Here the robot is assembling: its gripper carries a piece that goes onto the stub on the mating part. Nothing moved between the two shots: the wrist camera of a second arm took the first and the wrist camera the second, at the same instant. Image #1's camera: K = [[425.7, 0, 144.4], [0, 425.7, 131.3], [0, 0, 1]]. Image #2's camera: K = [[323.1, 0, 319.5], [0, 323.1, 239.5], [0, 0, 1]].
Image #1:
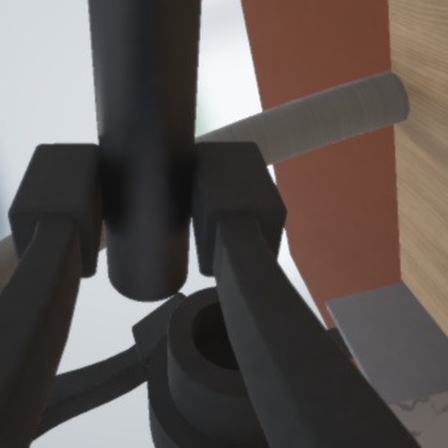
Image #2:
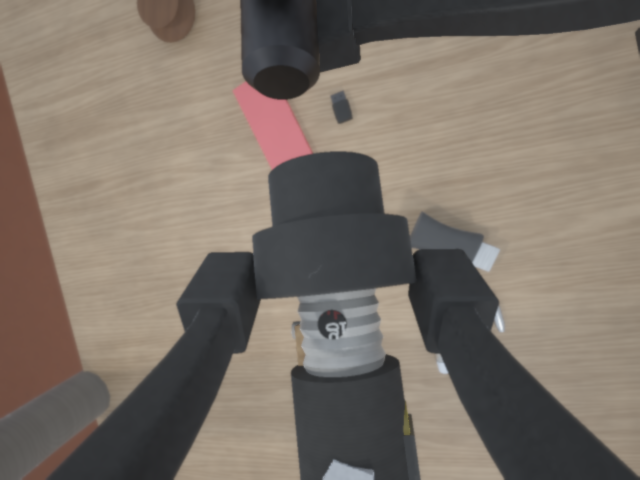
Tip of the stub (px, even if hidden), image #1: (148, 277)
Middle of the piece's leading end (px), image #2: (322, 173)
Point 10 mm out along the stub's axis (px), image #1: (148, 318)
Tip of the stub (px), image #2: (281, 84)
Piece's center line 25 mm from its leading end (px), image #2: (337, 298)
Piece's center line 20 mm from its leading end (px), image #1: (226, 405)
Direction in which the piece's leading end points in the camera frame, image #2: [-0.11, -0.99, 0.13]
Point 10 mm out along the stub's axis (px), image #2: (283, 140)
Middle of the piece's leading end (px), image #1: (230, 332)
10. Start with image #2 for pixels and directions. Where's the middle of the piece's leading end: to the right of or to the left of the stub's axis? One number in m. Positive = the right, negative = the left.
0.0067
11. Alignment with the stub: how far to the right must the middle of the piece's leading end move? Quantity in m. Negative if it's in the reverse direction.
-0.0067
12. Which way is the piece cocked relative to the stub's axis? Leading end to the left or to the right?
Left
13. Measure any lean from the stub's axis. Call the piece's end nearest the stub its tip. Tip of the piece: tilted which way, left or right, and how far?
3° to the left
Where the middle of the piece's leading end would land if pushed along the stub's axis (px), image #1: (236, 287)
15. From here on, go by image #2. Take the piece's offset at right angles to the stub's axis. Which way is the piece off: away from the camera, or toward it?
away
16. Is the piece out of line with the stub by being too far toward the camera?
No
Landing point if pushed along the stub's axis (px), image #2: (319, 121)
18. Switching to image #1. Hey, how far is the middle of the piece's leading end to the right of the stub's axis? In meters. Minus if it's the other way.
0.0144
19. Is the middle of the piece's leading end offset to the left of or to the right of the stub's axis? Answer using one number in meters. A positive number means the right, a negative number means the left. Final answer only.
0.0144
